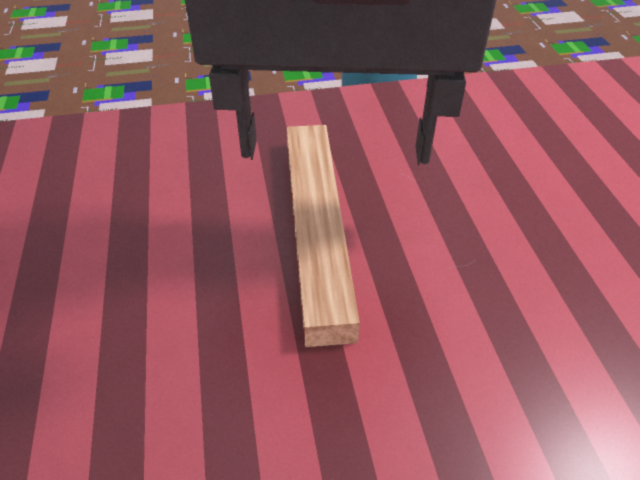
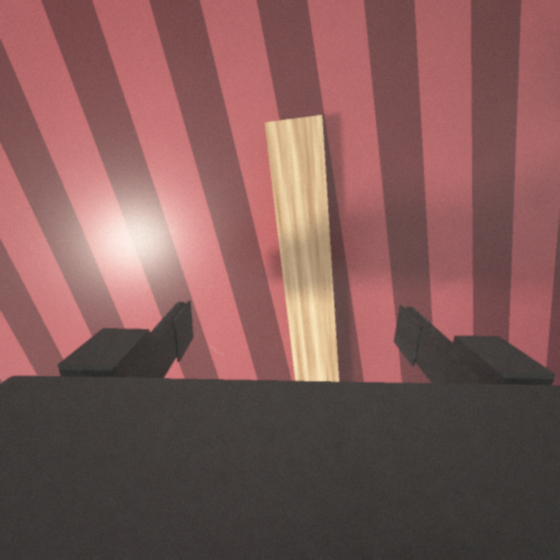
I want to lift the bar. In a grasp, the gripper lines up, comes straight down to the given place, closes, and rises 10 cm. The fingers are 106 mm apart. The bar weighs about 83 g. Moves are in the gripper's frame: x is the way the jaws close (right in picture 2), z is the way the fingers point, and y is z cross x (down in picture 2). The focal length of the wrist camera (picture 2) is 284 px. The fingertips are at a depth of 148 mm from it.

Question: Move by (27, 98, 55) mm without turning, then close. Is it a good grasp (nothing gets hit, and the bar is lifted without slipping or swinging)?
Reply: Yes
